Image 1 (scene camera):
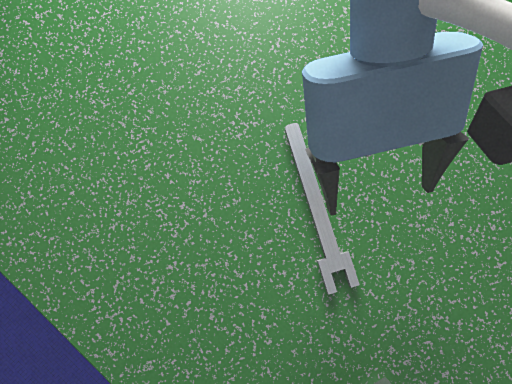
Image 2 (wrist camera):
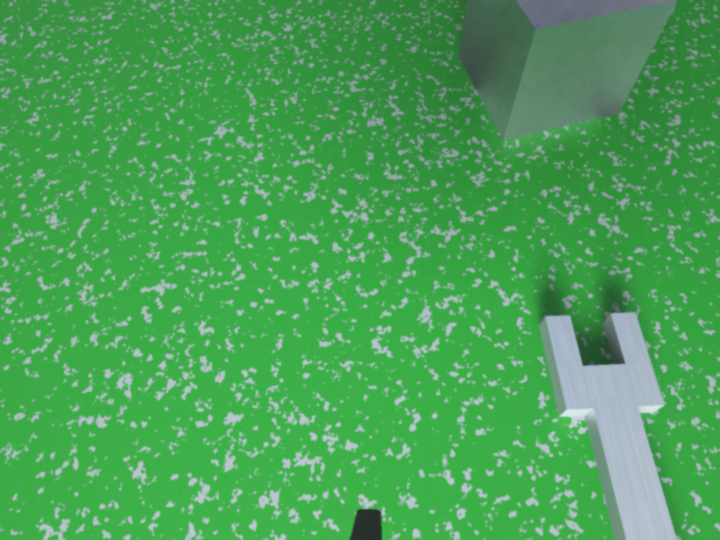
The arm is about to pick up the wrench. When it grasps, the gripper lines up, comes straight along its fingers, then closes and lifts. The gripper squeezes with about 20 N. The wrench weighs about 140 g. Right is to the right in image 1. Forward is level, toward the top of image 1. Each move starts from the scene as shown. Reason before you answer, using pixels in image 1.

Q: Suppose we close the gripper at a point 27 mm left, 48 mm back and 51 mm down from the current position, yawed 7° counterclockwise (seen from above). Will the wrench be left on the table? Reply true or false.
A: Open fingertips: (294, 274) and (368, 245)
Their height above the table: 9 mm
Way in: clear.
The fingers overlap it by 3 mm from their tips.
Width at the pads: 20 mm
Once gripped, the pads press on it about 5° from head-on.
Weight: about 140 g
Center of mass: (318, 212)
The pads can hold that.
Answer: false

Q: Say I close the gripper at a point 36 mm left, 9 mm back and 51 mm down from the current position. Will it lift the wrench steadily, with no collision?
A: Open fingertips: (282, 224) and (358, 206)
Their height above the table: 9 mm
Way in: clear.
The fingers overlap it by 3 mm from their tips.
Width at the pads: 12 mm
Once gripped, the pads press on it about 5° from head-on.
Weight: about 140 g
Center of mass: (318, 212)
The pads can hold that.
Answer: Yes.

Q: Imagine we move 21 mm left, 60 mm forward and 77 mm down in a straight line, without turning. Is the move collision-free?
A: Path of the gripper's tip: (379, 200) to (328, 147)
Height above the table: 60 mm to -17 mm
After 64 mm, a finger hits the wrench at (300, 169).
Answer: No
